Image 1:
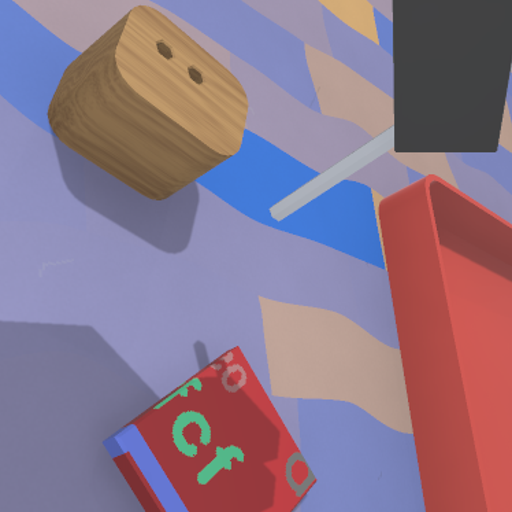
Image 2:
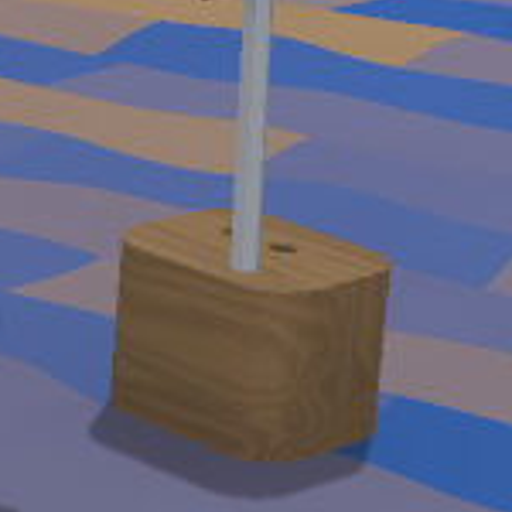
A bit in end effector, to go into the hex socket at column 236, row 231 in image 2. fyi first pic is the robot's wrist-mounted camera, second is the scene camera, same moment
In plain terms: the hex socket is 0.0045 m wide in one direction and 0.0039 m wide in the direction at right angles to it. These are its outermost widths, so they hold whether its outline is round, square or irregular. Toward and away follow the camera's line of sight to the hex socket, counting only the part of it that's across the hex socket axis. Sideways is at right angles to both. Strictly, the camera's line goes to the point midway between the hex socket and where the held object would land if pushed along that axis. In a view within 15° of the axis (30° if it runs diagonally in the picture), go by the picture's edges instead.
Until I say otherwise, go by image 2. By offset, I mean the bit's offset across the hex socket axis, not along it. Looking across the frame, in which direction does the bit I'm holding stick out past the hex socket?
To the right.
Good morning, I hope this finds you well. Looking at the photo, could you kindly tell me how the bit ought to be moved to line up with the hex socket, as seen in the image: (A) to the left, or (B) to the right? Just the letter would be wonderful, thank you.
A
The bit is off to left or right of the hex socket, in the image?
Right
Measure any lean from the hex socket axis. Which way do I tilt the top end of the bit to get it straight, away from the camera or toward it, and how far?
Toward the camera, 2.7 degrees
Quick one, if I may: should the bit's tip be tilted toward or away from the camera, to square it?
Away
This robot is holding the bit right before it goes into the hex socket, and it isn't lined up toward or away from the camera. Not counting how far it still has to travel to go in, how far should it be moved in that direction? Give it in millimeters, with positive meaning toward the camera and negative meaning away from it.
-43.3 mm
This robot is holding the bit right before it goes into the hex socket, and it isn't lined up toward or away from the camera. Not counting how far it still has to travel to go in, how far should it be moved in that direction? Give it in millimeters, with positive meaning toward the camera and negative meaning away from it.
-43.3 mm
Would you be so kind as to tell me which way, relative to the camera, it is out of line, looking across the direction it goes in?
Toward the camera
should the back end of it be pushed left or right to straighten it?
right
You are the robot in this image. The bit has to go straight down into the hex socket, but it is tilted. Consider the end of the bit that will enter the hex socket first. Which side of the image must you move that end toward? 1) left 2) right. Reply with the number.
1
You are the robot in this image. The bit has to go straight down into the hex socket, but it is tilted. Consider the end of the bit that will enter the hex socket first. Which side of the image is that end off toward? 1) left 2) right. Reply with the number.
2
